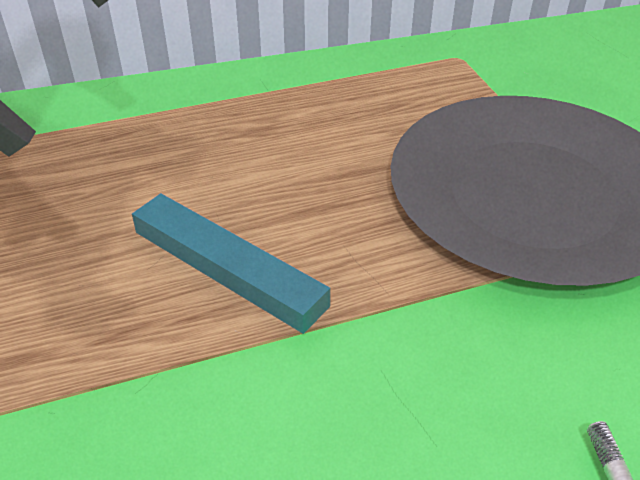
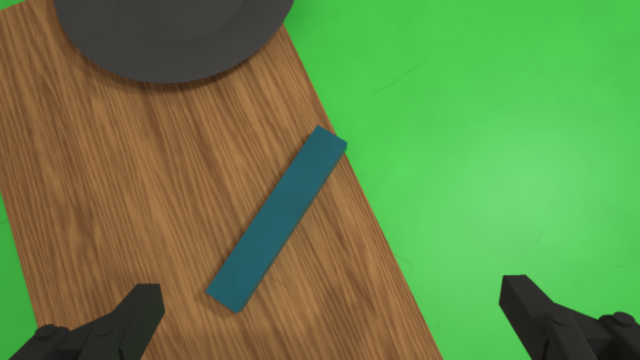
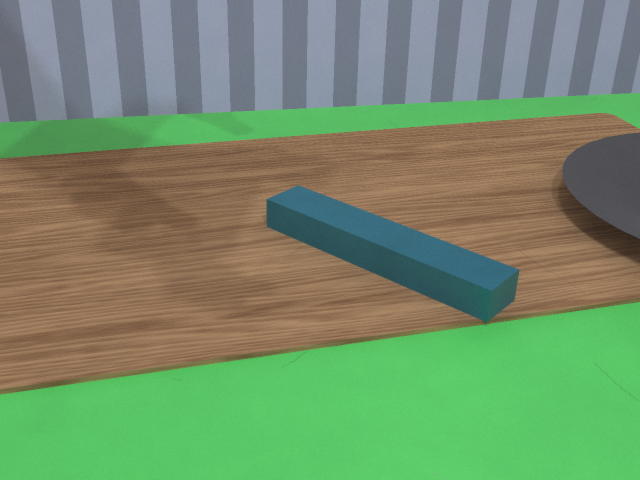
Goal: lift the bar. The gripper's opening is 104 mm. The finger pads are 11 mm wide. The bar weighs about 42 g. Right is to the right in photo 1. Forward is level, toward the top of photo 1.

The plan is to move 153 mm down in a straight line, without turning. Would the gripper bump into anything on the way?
Yes.
